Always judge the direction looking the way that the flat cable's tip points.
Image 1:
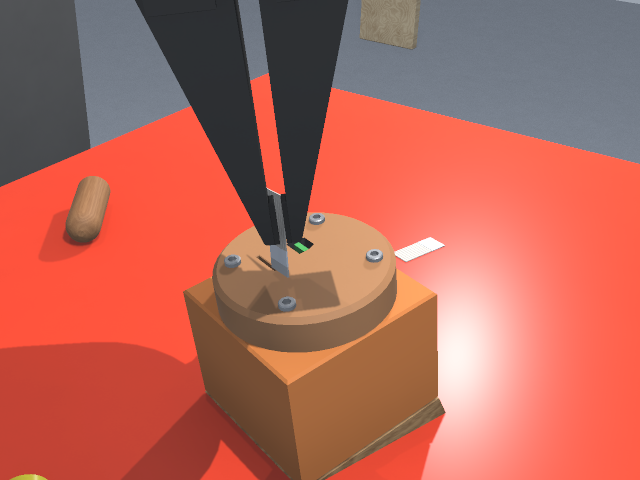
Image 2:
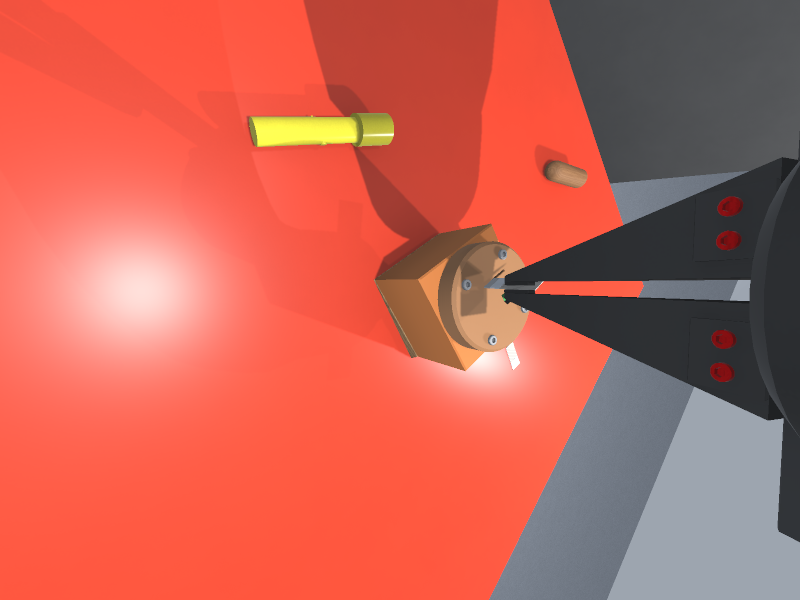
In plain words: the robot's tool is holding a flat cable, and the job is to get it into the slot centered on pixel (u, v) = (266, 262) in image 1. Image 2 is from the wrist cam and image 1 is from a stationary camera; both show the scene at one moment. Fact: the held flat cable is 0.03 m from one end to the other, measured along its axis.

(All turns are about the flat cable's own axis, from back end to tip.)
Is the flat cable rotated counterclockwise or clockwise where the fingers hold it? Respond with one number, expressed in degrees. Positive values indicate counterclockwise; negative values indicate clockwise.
28.9

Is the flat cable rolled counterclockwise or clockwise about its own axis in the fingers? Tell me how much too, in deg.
28.9 degrees counterclockwise
